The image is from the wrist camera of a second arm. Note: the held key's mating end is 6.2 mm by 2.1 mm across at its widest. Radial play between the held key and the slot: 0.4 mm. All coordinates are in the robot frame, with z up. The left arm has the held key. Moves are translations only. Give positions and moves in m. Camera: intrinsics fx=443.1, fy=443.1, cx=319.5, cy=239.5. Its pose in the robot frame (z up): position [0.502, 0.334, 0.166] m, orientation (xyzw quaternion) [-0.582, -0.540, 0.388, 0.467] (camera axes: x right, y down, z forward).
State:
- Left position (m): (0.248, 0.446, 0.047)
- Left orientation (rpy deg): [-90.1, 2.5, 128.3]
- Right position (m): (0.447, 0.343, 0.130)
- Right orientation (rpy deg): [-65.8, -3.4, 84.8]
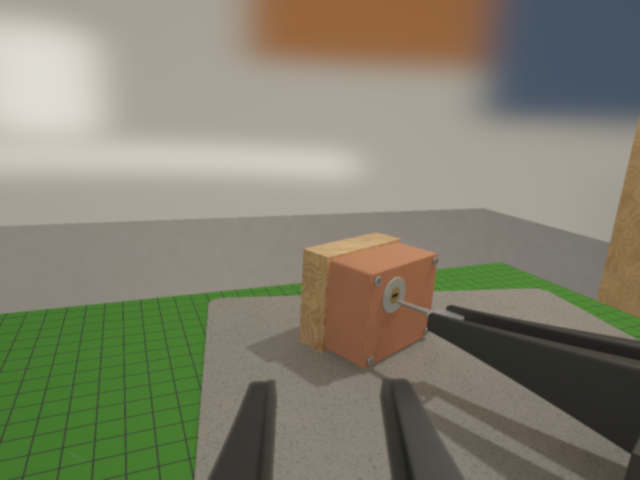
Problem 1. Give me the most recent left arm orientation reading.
[-90.1, 2.5, 128.3]

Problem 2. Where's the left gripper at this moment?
(0.248, 0.446, 0.047)
